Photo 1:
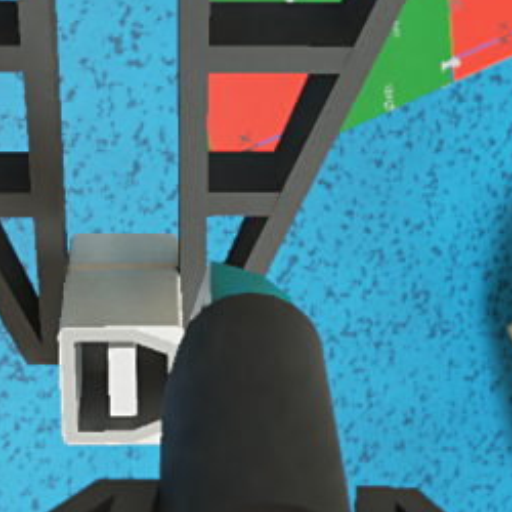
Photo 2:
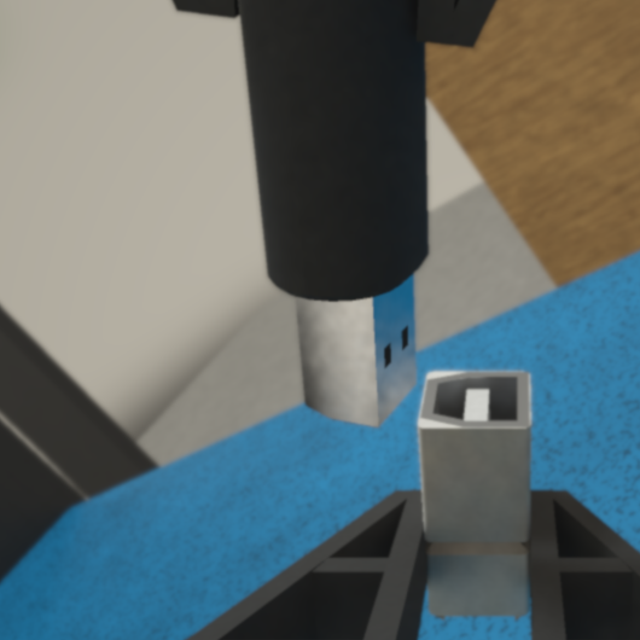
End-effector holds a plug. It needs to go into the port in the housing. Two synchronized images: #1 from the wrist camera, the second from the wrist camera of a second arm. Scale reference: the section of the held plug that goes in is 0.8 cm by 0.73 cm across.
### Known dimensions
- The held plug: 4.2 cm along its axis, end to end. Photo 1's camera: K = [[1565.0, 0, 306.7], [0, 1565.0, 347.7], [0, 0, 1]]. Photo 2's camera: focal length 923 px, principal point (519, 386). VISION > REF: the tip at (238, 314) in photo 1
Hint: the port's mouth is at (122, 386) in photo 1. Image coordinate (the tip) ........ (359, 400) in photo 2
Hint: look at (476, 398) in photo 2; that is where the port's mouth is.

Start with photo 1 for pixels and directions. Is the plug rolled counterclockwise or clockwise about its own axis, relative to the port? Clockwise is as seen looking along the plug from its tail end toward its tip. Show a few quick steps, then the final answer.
Across its tip, its midline runs from (195, 302) to (280, 326)
Matched to the port, that would run from (193, 314) to (283, 314)
So it's rolled about 17° clockwise
Answer: Clockwise
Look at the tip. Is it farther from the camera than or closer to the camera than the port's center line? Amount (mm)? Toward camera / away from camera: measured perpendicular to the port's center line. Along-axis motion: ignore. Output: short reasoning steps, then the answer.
Photo 1: tip at (238, 314), port at (122, 386)
Photo 2: tip at (359, 400), port at (476, 398)
Let g be the gap along the axis, d the offset away from photo 1's camera, and s the offset to the right in photo 1
s ≈ 9.9 mm
In photo 1 it looks -6.0 mm out along the axis: 0.44 g + 0.9 d - 0.08 s = -6.0
In photo 2 it looks 0.1 mm out along the axis: 0.87 g + 0.49 d + 0.01 s = 0.1
Solving: g = 4.5 mm, d = -8.0 mm
Answer: Closer, 8.0 mm
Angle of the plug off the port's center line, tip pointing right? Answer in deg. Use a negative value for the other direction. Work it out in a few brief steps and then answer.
Tip at (238, 314)
20 mm back along its center line: (245, 429)
If it were straight, that would be at (254, 428)
The difference has a component of 8.6 px left
At about 14.33 px/mm, that's 8.6 / 14.33 = 0.6 mm
Its tail end leans asin(0.6 / 20) = 2° that way, so its tip points right
Answer: +2
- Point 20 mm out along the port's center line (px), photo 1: (119, 504)
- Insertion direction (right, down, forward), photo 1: [-0.10, -0.42, 0.90]
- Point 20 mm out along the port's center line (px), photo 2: (471, 195)
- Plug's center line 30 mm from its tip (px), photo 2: (337, 27)
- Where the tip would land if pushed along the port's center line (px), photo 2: (363, 445)
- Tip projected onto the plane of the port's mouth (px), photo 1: (235, 292)
